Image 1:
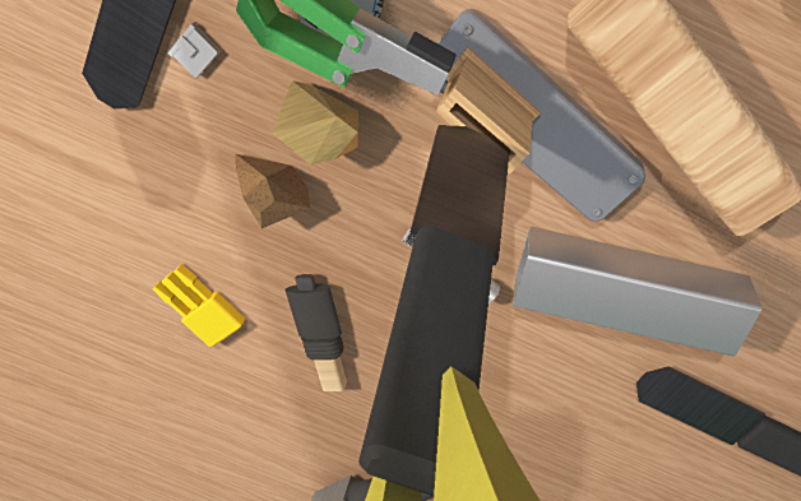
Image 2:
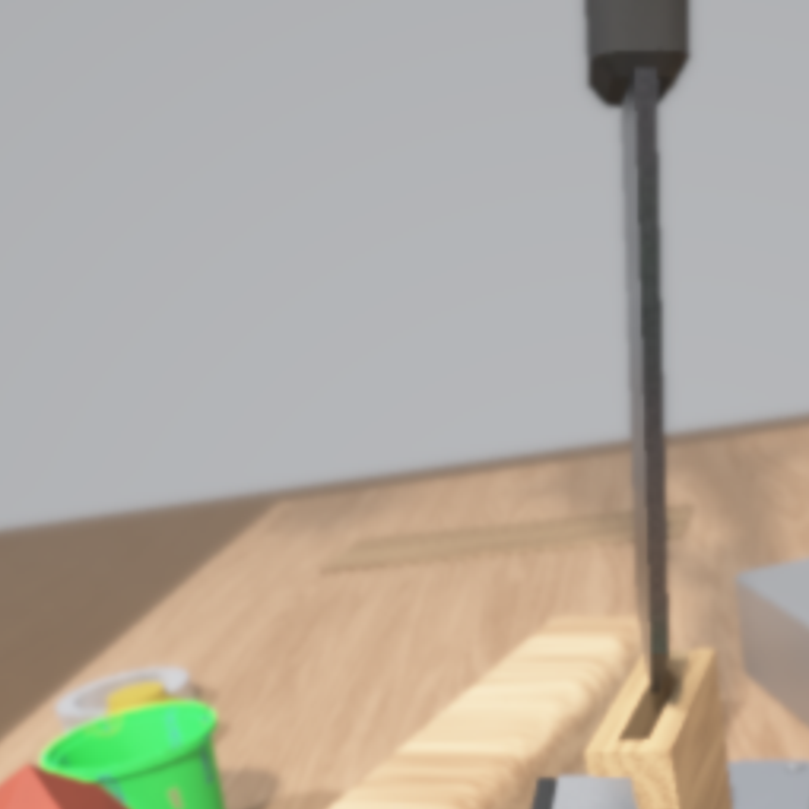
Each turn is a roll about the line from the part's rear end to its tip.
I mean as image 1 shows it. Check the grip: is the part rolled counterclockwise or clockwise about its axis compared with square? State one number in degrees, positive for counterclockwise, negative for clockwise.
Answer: +18.2
